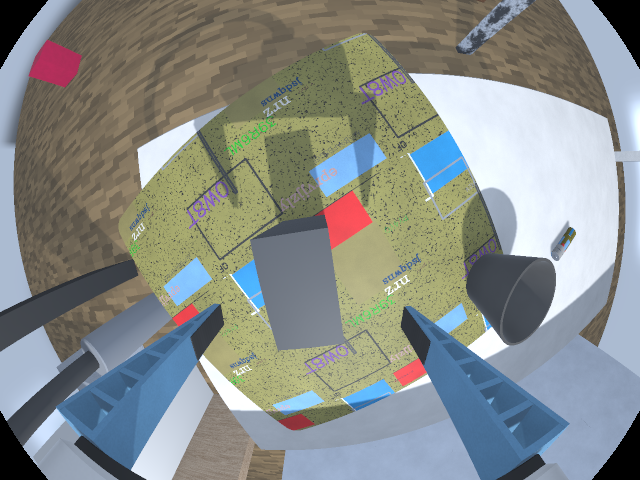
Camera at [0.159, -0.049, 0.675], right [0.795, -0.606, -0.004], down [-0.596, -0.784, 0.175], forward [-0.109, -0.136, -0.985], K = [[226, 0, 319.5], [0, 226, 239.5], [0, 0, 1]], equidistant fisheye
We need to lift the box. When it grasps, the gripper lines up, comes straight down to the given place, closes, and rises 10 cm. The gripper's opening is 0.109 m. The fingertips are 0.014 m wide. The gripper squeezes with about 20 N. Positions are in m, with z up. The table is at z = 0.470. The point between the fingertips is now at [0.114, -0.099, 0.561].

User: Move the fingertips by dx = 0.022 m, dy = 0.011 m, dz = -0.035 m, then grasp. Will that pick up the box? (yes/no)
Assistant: yes

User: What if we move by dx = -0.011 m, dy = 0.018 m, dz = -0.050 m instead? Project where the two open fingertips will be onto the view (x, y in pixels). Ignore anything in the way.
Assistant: [223, 276] and [358, 278]

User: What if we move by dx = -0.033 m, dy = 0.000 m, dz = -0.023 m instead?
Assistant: [208, 319] and [352, 327]

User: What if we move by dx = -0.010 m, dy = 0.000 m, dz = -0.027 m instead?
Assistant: [228, 303] and [378, 306]

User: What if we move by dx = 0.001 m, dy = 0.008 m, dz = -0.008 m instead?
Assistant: [219, 298] and [393, 301]

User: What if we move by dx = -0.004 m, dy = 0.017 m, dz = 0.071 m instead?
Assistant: [124, 365] and [435, 393]

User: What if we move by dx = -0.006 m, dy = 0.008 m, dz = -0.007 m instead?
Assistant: [213, 304] and [384, 308]

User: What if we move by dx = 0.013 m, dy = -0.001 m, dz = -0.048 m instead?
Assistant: [258, 278] and [396, 278]

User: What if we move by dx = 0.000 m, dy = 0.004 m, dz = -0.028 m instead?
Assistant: [233, 292] and [386, 293]
